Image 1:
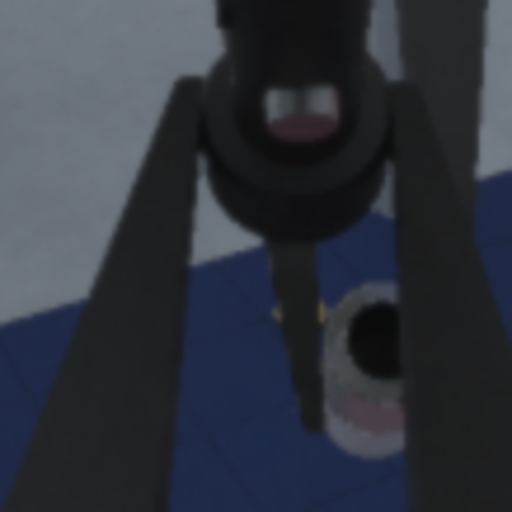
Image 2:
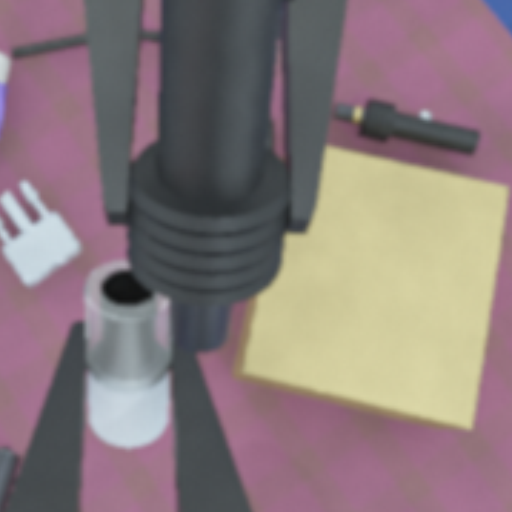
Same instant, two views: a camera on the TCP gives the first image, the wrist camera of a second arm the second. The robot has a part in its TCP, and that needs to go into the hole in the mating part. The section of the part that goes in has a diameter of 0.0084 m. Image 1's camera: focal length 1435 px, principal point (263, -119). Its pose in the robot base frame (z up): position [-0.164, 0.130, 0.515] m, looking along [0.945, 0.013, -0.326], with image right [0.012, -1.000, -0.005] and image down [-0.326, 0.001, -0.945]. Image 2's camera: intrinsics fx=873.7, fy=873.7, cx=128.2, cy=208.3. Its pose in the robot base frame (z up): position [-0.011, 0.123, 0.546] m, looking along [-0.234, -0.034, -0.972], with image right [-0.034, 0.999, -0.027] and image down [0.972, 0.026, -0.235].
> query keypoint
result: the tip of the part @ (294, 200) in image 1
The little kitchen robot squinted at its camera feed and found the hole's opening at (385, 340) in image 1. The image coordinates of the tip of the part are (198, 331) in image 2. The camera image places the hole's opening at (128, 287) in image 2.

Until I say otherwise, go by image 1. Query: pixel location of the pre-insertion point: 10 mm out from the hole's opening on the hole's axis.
(391, 315)

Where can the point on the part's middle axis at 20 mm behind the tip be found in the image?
(296, 130)

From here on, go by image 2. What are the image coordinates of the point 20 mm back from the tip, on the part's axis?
(206, 213)

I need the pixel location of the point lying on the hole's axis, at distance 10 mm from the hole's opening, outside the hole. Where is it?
(128, 235)

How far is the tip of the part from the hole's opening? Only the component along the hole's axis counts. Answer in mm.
5.4 mm

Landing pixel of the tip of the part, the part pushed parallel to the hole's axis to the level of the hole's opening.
(196, 359)

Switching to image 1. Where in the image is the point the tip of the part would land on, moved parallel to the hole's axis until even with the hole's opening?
(294, 216)

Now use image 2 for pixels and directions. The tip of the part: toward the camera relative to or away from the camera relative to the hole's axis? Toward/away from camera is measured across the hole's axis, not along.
Toward

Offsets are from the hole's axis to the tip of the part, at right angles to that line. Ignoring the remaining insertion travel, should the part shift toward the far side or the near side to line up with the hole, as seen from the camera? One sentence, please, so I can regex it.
It should shift toward the far side.

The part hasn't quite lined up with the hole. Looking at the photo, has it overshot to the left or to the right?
It has overshot to the right.

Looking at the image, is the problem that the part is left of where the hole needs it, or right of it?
It's right of it.
